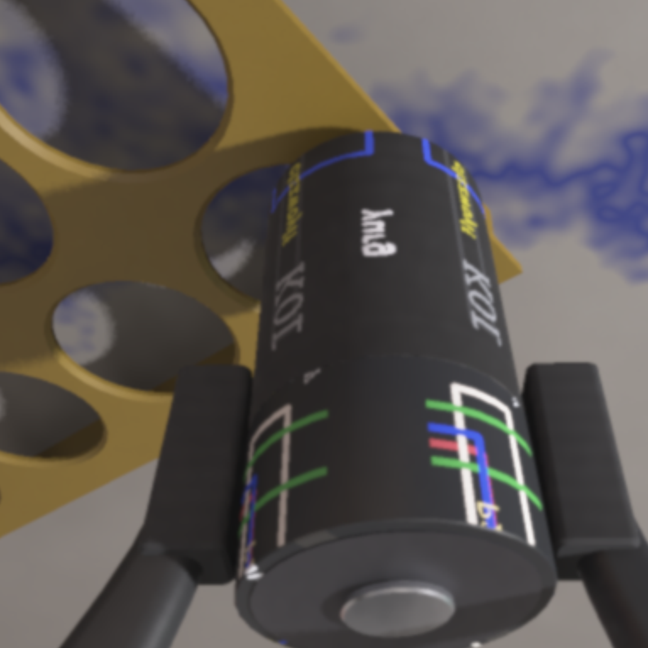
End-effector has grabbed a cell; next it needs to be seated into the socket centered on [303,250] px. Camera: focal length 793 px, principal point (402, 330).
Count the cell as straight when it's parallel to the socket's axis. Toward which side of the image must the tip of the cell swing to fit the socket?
Right

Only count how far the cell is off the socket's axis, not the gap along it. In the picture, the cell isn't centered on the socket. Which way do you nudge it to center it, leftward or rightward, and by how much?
Leftward, 11.5 mm

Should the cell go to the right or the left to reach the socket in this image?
The left

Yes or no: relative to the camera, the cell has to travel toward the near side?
No

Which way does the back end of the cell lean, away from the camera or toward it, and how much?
Toward the camera, 2 degrees.

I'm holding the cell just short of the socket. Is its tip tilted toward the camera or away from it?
Away from the camera.
